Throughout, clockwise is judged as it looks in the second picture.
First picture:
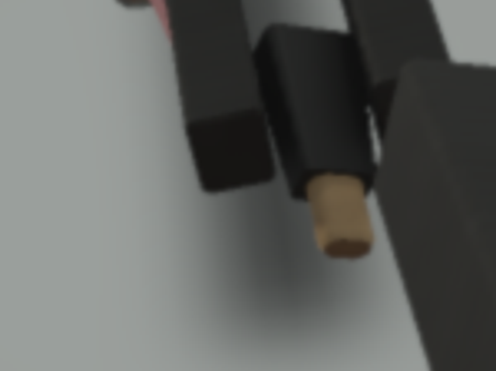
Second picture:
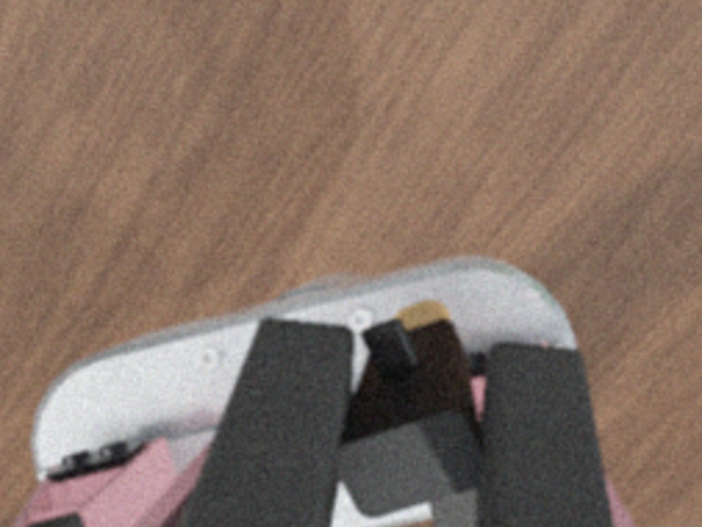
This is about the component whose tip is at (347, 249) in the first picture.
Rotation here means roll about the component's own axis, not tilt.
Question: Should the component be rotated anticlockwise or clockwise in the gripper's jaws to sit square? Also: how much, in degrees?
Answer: clockwise, 27°
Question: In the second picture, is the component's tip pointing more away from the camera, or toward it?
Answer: away
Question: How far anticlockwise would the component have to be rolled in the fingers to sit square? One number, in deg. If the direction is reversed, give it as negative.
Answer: -27
